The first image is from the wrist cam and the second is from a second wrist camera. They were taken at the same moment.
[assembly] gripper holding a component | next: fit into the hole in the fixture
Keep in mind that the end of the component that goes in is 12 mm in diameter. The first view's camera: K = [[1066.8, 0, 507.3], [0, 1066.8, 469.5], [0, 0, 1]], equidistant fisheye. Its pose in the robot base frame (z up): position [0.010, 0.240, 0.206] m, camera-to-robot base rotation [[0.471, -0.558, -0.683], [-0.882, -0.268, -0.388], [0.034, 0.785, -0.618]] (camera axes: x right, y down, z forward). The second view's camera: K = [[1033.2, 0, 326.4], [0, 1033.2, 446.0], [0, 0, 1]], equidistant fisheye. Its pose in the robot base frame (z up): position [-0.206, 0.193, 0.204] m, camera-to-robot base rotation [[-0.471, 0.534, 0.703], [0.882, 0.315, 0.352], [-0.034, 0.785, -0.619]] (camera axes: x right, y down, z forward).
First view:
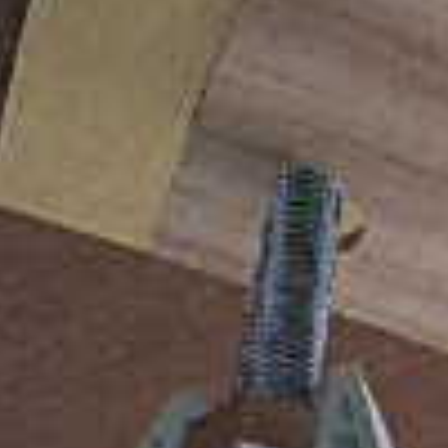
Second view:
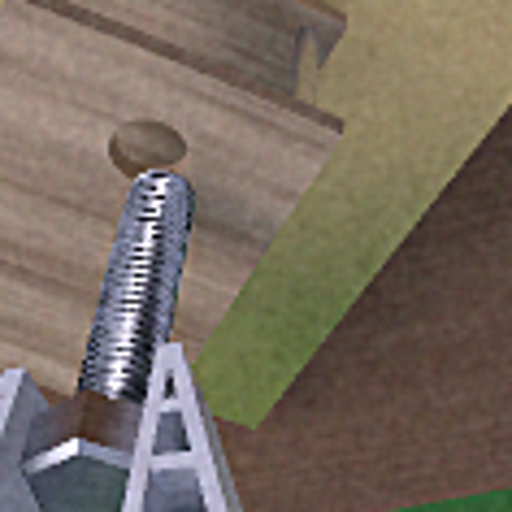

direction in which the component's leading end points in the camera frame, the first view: [-0.03, -0.79, 0.62]
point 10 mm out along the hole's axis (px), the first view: (319, 262)
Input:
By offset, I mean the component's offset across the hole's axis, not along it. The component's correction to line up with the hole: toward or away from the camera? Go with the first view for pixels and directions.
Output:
Away
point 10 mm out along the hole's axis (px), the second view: (138, 188)
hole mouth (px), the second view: (148, 152)
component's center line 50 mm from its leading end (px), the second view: (111, 420)
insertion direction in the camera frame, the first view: [-0.03, -0.79, 0.62]
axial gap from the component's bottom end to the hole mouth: 2 mm
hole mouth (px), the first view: (325, 224)
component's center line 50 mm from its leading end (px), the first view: (271, 423)
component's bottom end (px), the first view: (307, 192)
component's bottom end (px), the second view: (162, 195)
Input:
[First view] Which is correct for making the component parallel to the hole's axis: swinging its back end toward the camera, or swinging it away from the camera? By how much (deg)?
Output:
0°
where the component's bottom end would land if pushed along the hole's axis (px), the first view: (308, 186)
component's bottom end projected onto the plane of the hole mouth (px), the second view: (164, 190)
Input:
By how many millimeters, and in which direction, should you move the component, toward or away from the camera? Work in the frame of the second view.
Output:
7 mm toward the camera
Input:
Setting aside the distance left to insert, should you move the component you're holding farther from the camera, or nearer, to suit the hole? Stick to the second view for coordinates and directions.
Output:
Nearer
